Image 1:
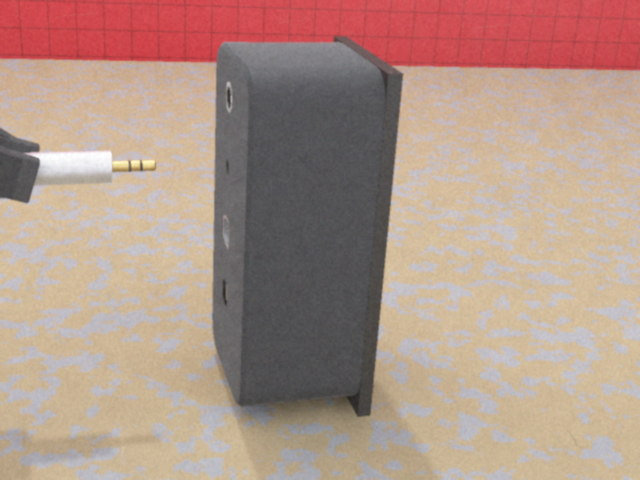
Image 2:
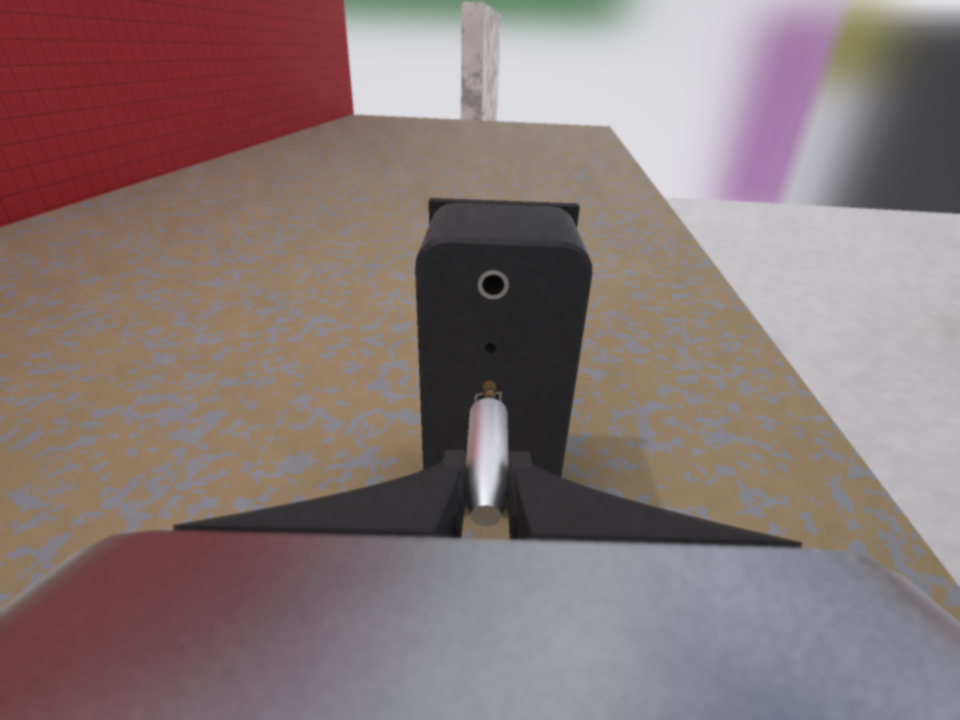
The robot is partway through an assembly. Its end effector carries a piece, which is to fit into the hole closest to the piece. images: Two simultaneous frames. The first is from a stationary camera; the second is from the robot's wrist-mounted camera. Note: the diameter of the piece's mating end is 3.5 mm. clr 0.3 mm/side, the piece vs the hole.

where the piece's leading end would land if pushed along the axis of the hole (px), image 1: [227, 163]
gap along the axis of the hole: 23.1 mm
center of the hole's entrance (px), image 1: [227, 166]
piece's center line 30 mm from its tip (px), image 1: [57, 168]
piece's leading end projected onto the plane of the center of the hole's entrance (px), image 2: [490, 345]
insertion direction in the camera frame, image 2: [0.03, -0.52, 0.85]
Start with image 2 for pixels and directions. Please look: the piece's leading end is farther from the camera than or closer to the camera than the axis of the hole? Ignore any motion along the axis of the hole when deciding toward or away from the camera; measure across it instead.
closer
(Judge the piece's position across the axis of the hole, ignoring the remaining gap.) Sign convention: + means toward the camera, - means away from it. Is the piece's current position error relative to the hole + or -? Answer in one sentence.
The error is +.
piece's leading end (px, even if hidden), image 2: [489, 384]
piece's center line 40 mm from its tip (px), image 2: [486, 482]
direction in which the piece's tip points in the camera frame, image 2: [0.03, -0.52, 0.85]
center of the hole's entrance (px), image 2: [490, 348]
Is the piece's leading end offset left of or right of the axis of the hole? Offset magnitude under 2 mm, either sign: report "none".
none
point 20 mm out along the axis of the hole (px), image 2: [489, 381]
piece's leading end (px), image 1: [155, 165]
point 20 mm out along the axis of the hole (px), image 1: [165, 168]
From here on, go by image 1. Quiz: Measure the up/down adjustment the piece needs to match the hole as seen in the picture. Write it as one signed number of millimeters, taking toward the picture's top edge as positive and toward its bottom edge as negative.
-1.0 mm
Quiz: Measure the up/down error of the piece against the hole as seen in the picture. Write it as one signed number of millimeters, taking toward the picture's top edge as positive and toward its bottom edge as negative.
+1.0 mm
